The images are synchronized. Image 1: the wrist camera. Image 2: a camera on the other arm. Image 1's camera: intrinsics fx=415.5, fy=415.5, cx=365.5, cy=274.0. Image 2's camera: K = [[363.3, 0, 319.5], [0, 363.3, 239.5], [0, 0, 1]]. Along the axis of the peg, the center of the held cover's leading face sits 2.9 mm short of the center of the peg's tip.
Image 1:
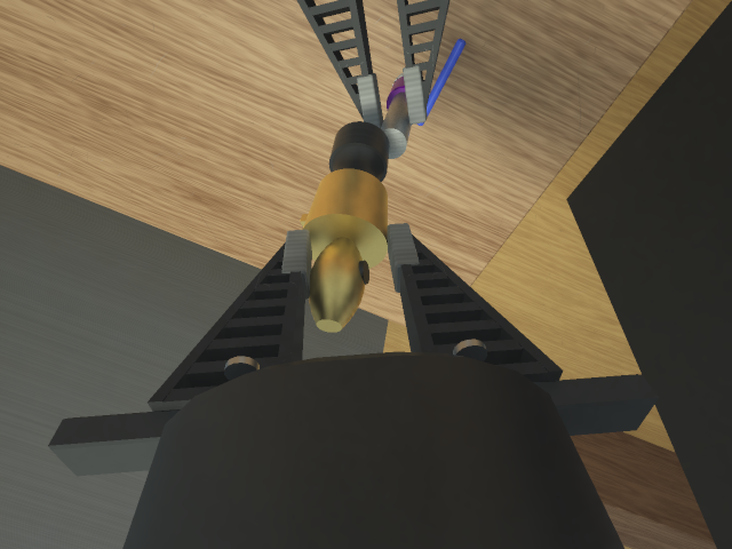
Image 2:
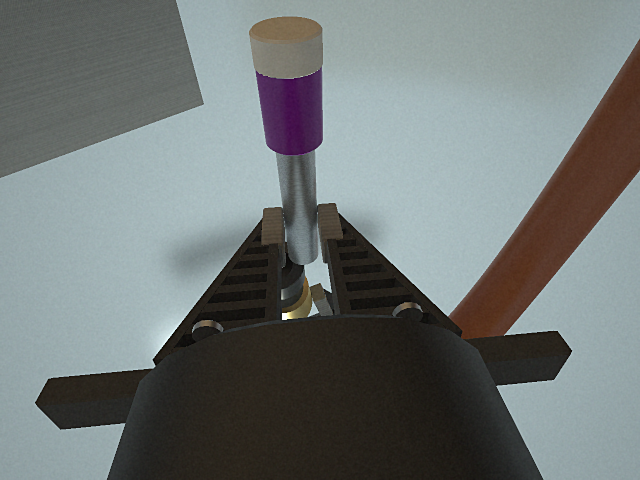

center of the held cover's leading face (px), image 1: (362, 145)
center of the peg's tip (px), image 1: (391, 144)
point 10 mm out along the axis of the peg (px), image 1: (387, 154)
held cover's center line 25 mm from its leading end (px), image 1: (353, 192)
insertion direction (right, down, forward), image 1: [0.16, -0.61, 0.78]
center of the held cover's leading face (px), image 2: (277, 264)
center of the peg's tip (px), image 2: (303, 253)
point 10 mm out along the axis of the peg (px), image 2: (304, 269)
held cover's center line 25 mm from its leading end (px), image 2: (282, 286)
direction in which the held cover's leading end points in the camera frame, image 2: [0.01, -0.45, -0.89]
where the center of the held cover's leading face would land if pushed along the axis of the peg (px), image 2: (276, 259)
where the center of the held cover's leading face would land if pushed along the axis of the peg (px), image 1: (363, 142)

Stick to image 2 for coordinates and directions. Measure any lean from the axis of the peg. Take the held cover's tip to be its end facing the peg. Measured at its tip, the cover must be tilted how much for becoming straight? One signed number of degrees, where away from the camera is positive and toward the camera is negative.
+16°

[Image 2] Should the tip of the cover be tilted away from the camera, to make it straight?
Yes

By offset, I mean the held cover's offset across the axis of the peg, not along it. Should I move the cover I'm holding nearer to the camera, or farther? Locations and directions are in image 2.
I should move it farther.

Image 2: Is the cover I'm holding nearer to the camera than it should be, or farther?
It's nearer than it should be.

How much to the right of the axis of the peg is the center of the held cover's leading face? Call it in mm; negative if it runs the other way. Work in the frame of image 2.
-10

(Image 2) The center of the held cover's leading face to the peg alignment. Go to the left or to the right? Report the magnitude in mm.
10 mm right

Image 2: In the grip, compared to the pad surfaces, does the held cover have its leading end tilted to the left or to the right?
right

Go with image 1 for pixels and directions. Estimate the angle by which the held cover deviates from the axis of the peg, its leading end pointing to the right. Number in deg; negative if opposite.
-8

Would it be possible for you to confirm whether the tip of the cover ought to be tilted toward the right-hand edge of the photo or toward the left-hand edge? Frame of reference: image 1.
It ought to be tilted toward the right-hand edge.
